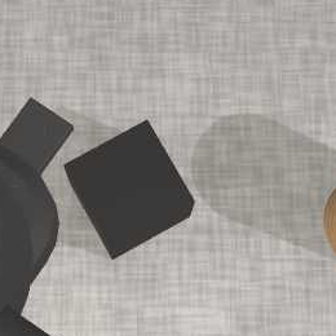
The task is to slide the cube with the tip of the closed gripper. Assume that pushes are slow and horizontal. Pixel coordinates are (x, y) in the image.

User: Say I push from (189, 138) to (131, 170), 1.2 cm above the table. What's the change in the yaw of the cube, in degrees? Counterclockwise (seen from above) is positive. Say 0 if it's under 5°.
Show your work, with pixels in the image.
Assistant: In the image, it goes mostly left.
The center of mass is at (129, 192).
The push's line passes above the center of mass.
Pushing left, above the center of mass, turns it counterclockwise.
Answer: 31
